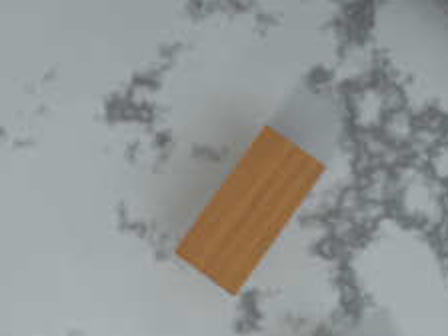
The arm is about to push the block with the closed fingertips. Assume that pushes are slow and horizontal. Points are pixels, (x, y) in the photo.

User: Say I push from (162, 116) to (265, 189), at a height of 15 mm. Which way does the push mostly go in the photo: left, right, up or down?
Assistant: right

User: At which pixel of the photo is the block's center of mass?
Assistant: (248, 212)

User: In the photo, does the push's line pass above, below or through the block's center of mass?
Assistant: Above it

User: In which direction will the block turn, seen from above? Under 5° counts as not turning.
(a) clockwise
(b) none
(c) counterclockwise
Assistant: a
